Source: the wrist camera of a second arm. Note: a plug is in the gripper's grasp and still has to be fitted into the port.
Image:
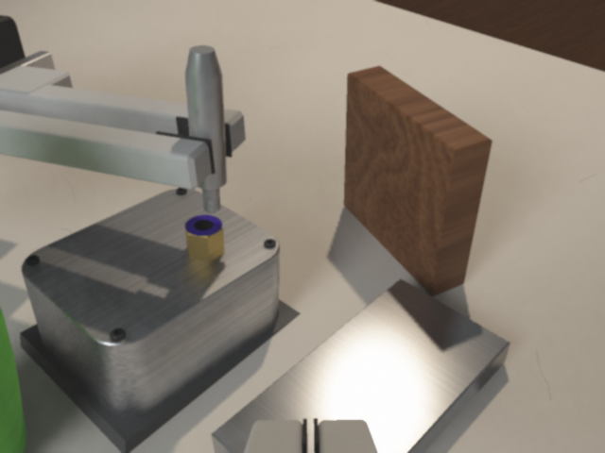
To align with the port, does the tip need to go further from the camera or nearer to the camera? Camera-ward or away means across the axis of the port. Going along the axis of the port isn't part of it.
Further
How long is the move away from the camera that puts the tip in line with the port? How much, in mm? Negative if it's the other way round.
1
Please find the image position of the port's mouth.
[203, 225]
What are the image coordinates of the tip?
[212, 210]
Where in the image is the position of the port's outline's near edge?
[204, 230]
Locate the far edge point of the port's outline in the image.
[203, 219]
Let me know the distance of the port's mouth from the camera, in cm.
20.4 cm
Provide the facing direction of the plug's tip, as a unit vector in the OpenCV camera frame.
[-0.03, 0.82, 0.57]
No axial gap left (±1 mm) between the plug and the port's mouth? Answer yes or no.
No
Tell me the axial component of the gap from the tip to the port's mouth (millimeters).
7 mm
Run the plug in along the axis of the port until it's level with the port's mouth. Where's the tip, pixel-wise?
[213, 226]
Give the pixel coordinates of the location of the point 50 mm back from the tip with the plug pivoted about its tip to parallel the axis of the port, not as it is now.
[202, 58]
